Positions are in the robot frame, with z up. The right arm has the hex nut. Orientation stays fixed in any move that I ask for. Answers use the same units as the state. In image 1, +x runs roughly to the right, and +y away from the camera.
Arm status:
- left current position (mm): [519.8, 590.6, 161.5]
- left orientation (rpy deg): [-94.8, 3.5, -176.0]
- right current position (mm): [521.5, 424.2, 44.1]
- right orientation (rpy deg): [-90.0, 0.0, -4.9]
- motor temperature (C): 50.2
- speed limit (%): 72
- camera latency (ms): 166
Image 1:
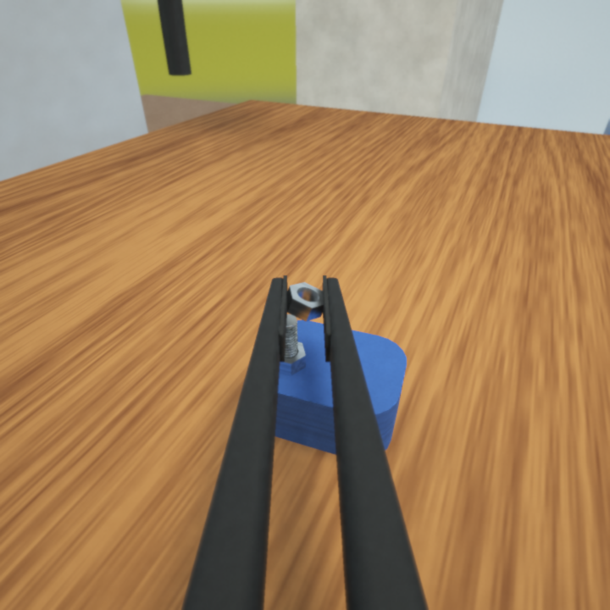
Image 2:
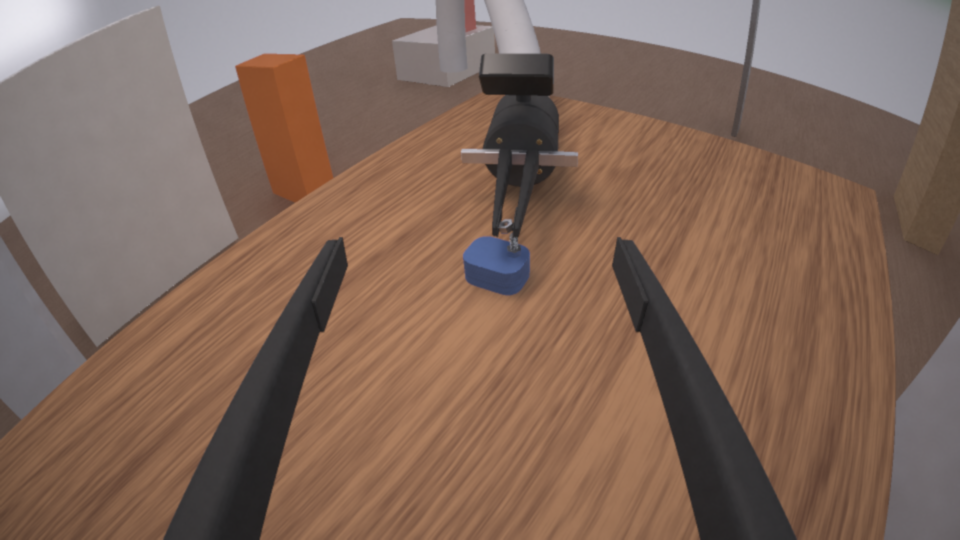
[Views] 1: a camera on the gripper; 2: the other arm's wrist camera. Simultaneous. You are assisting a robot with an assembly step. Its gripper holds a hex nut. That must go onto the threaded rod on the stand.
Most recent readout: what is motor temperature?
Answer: 50.2 C

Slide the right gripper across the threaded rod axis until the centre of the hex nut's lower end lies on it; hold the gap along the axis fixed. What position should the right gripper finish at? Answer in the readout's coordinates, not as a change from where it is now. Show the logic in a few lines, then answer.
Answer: Now at [521.5, 424.2, 44.1]
Move by [-4.3, 0.5, 0.0]
x: 521.5 - 4.3 = 517.2
y: 424.2 + 0.5 = 424.7
z: 44.1 + 0.0 = 44.1
Final answer: [517.2, 424.7, 44.1]

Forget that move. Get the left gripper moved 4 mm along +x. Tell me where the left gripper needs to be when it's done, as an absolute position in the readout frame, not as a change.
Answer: [523.8, 590.6, 161.5]
